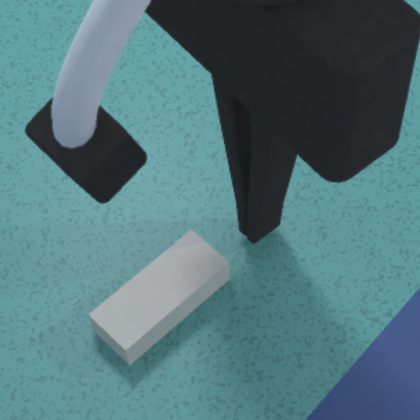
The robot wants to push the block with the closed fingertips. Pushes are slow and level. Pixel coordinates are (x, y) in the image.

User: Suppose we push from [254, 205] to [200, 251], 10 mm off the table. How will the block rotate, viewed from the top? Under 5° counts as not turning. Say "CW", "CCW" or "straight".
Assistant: straight
